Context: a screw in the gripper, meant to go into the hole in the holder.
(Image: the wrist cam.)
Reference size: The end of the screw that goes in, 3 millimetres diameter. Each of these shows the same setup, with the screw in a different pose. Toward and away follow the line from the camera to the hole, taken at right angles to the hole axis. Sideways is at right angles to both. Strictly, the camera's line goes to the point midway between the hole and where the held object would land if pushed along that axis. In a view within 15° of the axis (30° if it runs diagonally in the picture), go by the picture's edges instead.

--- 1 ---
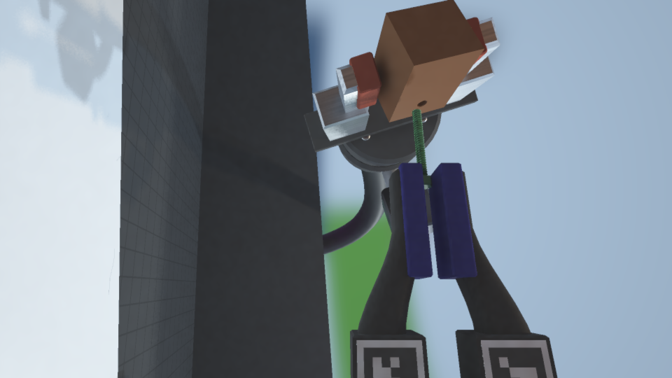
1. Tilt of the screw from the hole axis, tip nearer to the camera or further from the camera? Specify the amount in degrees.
Further, 10 degrees
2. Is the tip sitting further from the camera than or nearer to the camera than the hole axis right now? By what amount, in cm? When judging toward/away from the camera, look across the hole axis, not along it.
Nearer, 0.7 cm
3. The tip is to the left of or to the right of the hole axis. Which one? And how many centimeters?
Left, 0.3 cm
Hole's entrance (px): (421, 103)
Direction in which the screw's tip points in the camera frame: [0.00, -0.94, 0.33]

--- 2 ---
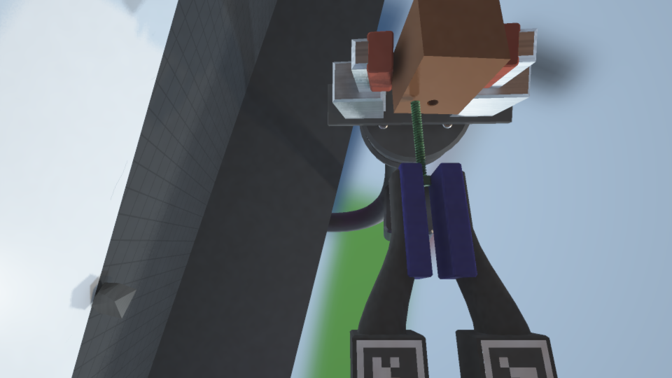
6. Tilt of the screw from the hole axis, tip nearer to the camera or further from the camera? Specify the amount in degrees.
Nearer, 10 degrees
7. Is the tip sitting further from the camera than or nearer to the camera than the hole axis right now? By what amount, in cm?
Nearer, 0.5 cm
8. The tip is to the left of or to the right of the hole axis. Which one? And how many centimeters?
Left, 0.5 cm
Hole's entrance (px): (432, 103)
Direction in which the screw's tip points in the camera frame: [-0.07, -0.99, 0.09]

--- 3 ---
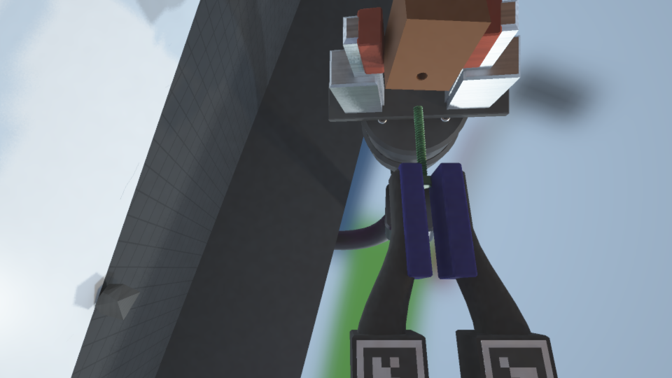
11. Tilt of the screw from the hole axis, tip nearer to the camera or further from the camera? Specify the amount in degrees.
Nearer, 5 degrees
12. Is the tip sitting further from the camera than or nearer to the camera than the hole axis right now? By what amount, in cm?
0.0 cm
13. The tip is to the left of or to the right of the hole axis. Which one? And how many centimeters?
Left, 0.2 cm
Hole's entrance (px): (421, 76)
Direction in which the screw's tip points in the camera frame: [0.00, -0.97, 0.25]

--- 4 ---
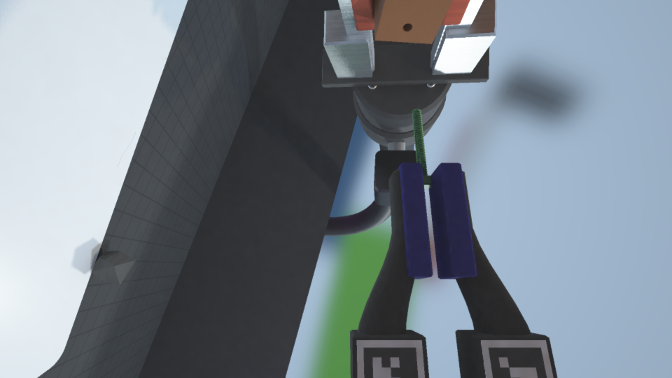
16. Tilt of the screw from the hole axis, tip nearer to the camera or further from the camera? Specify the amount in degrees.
0 degrees
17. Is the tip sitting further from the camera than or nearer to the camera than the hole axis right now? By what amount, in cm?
Nearer, 0.1 cm
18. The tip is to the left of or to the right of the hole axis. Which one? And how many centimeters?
0.0 cm
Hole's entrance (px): (407, 27)
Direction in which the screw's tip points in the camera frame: [0.00, -0.94, 0.33]

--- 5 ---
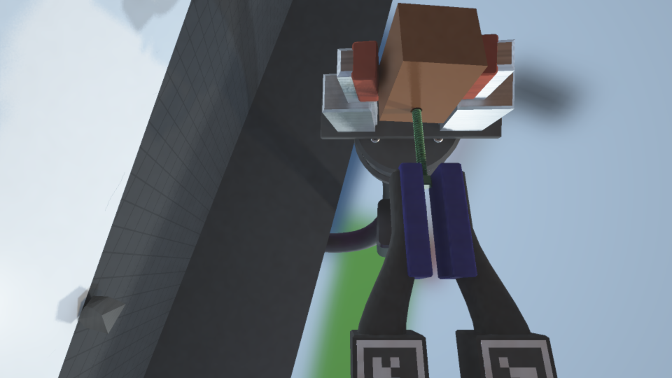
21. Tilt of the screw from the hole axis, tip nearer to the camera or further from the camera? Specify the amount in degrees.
0 degrees
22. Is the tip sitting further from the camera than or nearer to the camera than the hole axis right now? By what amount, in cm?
0.0 cm
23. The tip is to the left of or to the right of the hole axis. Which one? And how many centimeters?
0.0 cm
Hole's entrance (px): (416, 110)
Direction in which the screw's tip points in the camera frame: [0.00, -0.94, 0.33]

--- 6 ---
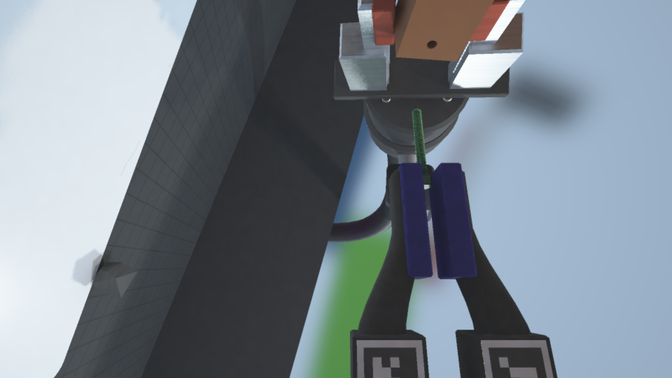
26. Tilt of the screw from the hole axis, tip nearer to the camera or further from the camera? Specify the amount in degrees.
Nearer, 1 degree
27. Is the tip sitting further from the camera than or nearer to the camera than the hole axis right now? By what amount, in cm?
0.0 cm
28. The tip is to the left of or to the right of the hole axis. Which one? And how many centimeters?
Left, 0.7 cm
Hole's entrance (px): (431, 44)
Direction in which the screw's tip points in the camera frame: [0.00, -0.94, 0.33]
